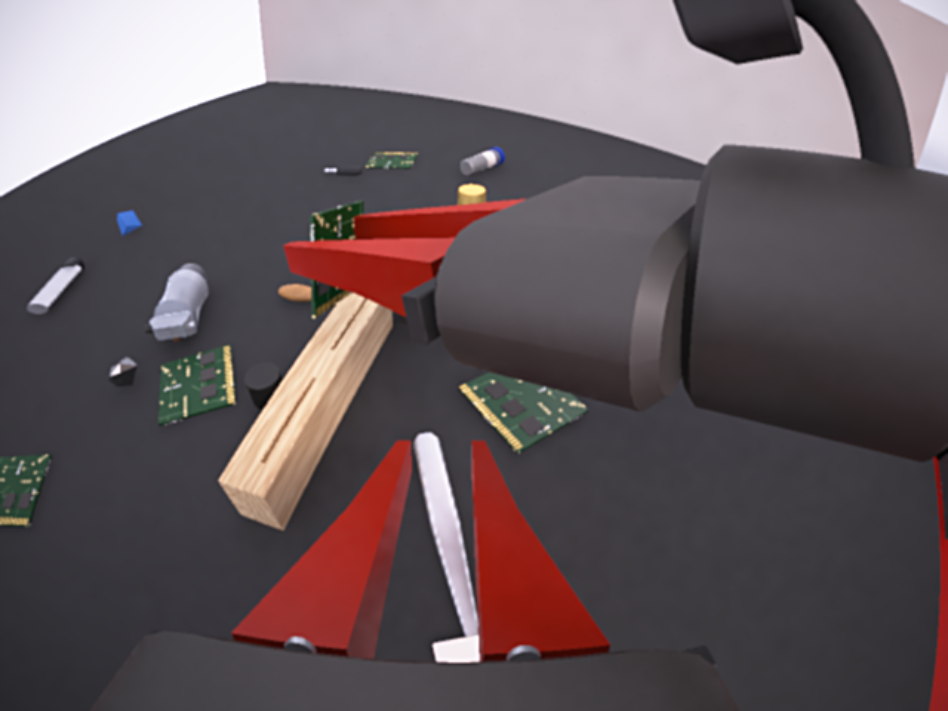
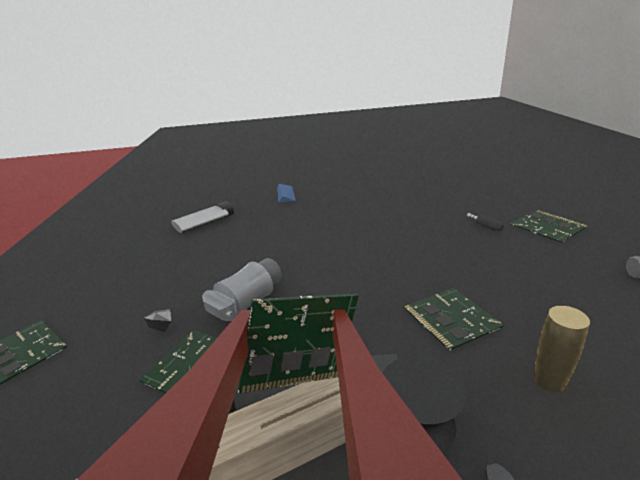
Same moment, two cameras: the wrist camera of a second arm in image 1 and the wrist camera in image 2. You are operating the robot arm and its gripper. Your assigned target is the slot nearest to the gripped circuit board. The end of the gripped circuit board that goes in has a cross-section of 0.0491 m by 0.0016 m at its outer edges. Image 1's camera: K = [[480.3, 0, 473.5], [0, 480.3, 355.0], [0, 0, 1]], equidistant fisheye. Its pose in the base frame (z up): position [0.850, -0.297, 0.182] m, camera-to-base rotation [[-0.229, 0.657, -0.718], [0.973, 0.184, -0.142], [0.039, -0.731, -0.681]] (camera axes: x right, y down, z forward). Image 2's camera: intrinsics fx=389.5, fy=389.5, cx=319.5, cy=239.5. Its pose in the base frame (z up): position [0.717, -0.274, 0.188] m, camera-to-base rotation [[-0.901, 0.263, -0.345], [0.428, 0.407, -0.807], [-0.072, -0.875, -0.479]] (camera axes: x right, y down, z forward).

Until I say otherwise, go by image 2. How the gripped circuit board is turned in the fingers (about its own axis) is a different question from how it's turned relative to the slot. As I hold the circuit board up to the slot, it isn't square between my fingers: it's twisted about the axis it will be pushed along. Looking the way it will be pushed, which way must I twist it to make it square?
Clockwise
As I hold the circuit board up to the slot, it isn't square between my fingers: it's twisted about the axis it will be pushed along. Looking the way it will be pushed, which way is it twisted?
Counterclockwise
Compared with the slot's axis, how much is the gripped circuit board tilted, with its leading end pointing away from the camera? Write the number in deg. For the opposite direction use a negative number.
-6
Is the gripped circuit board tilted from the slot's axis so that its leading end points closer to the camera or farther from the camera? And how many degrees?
Closer, 6°
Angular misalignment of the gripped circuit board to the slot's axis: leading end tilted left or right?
Left
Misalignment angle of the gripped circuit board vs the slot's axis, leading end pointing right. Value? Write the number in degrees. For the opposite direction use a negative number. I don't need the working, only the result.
-16
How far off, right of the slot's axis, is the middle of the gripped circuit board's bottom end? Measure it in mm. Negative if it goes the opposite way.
-7.6
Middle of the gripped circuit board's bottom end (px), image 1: [338, 301]
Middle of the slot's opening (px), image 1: [353, 318]
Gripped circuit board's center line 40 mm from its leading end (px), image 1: [338, 220]
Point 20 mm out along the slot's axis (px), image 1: [348, 286]
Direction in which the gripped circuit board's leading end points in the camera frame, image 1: [-0.09, 0.90, 0.43]
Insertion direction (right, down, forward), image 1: [-0.04, 0.73, 0.68]
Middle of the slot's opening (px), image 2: [309, 404]
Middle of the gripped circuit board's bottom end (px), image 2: [290, 384]
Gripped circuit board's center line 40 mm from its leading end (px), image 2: [306, 309]
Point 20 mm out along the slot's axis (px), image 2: [306, 375]
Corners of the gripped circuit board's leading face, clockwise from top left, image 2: [238, 391], [335, 375], [336, 377], [239, 393]
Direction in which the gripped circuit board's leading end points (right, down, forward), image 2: [-0.19, 0.92, 0.34]
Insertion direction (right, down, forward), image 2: [0.07, 0.87, 0.48]
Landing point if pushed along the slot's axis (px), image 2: [294, 407]
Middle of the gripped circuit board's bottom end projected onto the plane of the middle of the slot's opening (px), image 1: [343, 326]
